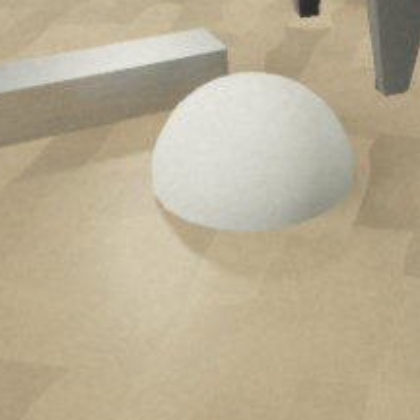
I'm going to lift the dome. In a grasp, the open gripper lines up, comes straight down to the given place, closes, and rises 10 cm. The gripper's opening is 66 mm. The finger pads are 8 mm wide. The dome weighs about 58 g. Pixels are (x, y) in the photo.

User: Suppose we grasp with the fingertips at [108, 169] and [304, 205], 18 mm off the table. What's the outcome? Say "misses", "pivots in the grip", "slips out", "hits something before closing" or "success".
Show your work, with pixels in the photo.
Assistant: Way in: clear.
Between the pads: nothing. They close 6 mm to the side of it.
Answer: misses
